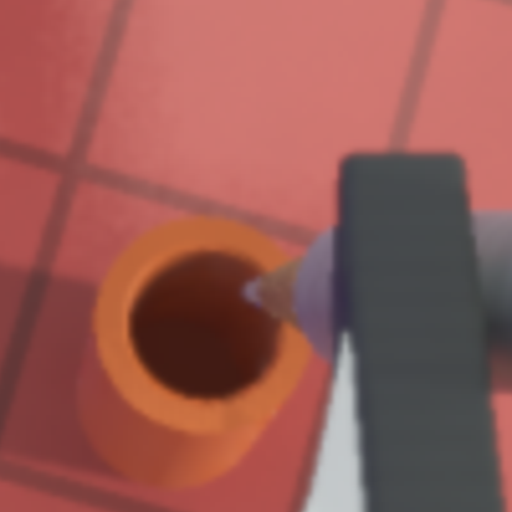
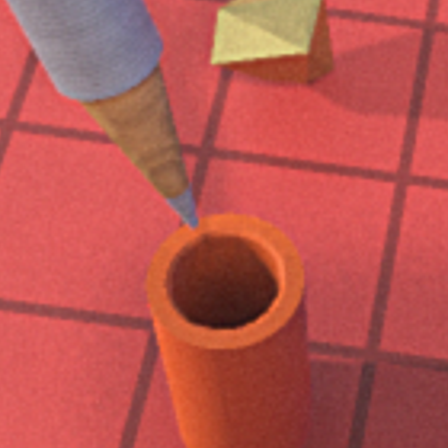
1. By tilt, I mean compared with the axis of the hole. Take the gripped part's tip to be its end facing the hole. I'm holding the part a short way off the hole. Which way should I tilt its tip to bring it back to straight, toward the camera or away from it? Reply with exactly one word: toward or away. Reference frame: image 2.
away
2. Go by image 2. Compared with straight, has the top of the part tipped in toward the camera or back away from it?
It has tipped 12.8 degrees back away from the camera.
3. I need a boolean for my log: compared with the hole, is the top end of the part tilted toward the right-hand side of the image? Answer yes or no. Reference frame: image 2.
no
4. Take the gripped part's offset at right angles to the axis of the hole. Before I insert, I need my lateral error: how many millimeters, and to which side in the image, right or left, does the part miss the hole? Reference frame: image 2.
2.3 mm, left
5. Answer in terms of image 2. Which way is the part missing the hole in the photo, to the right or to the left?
It's missing it to the left.
